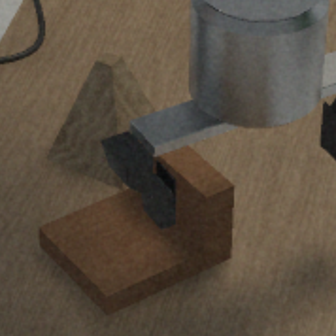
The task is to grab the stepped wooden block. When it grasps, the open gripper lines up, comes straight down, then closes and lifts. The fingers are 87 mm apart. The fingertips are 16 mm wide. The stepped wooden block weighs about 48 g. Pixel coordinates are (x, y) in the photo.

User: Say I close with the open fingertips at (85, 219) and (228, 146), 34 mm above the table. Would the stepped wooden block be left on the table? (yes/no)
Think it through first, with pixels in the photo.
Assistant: Way in: clear.
The fingers overlap it by 10 mm from their tips.
Width at the pads: 15 mm
Once gripped, the pads press on it head-on.
Weight: about 48 g
Center of mass: (153, 221), 17 mm horizontally from the middle of where it's gripped
The pads can hold that.
Answer: no
